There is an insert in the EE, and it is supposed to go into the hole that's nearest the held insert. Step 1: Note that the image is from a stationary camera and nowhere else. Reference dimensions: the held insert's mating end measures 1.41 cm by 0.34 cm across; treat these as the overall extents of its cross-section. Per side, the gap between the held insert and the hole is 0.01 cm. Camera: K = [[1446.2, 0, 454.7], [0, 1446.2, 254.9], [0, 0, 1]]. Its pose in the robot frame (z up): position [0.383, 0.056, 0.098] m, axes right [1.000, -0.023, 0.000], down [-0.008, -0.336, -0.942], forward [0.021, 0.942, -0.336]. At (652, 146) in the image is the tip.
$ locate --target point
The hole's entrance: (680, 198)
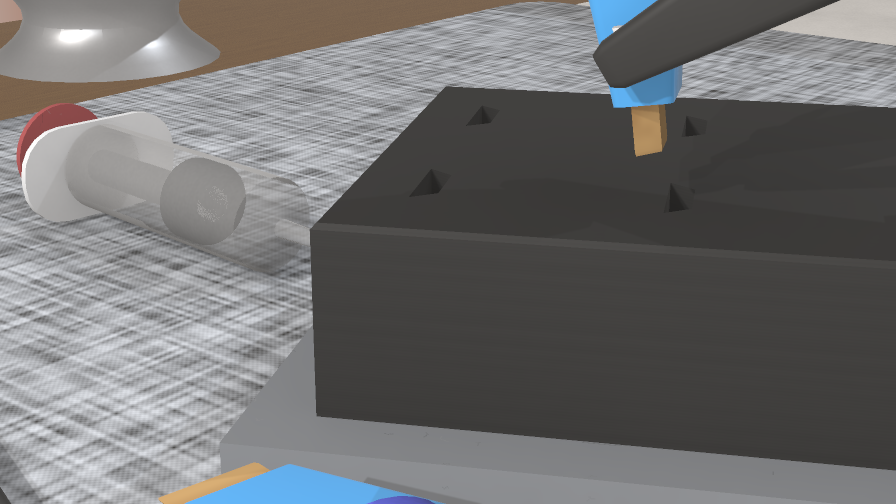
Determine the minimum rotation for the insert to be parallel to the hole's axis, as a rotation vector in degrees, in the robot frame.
[6, 6, 0]
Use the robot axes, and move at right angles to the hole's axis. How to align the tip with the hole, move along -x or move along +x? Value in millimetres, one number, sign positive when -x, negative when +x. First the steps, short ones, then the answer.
Move right ≈ 4.2 mm, along [0.98, -0.17, 0.00]
Move farther from the camera ≈ -0.2 mm, along [0.17, 0.98, 0.00]
x: 4.2 × 0.98 + -0.2 × 0.17 = 4.1 mm
Answer: -4.1
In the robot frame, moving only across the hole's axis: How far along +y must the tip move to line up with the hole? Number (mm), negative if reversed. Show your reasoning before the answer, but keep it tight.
Move right ≈ 4.2 mm, along [0.98, -0.17, 0.00]
Move farther from the camera ≈ -0.2 mm, along [0.17, 0.98, 0.00]
y: 4.2 × -0.17 + -0.2 × 0.98 = -0.9 mm
Answer: -0.9
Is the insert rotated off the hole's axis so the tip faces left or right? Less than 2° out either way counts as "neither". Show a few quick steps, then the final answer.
Tip at (652, 146)
10 mm back along its center line: (646, 75)
If it were straight, that would be at (656, 76)
The difference has a component of 9.2 px left
At about 7.28 px/mm, that's 9.2 / 7.28 = 1.3 mm
Its back end leans asin(1.3 / 10) = 7° that way, so its tip points right
Answer: right
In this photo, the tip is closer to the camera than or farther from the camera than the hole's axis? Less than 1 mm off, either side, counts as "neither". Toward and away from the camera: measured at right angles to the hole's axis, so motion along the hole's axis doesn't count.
neither
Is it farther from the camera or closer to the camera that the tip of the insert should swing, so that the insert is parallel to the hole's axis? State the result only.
farther
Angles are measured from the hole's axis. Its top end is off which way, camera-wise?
Away from the camera.
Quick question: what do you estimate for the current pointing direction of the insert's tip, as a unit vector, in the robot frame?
[0.11, -0.10, -0.99]
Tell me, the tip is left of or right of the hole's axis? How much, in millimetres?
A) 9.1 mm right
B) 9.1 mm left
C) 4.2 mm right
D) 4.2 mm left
D
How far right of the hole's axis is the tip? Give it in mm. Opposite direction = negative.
-4.2
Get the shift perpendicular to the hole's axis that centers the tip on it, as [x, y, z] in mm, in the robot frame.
[4.1, -0.9, 0.0]
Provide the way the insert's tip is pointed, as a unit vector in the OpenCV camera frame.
[0.11, 0.96, 0.24]
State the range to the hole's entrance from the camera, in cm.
20.8 cm
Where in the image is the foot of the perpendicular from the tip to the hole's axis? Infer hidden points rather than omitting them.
(683, 147)
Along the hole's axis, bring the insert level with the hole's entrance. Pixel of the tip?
(650, 196)
